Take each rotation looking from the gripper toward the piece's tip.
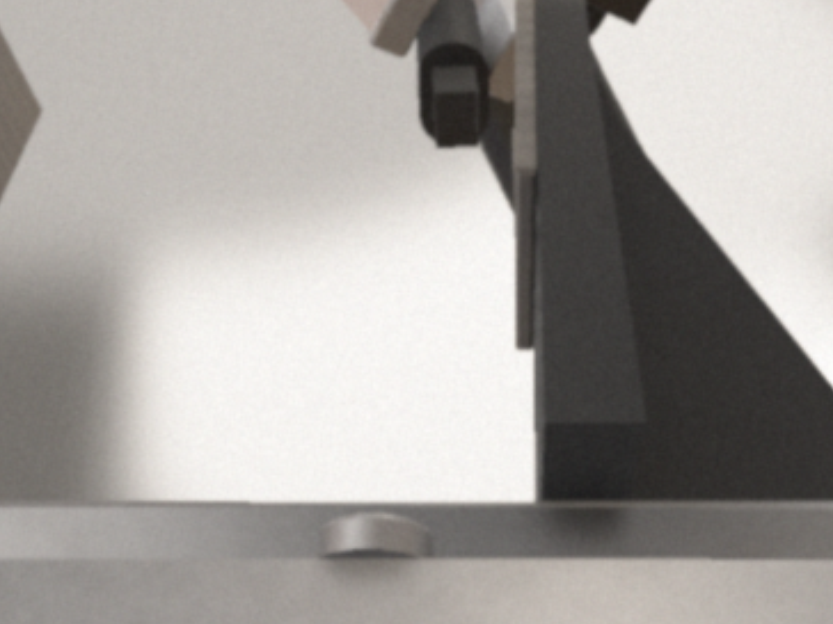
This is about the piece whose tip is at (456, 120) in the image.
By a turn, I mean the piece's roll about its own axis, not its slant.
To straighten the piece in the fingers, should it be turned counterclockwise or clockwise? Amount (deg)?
Counterclockwise, 28.7°
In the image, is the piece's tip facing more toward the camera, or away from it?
Toward
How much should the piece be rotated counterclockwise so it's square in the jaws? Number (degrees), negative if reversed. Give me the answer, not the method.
28.7
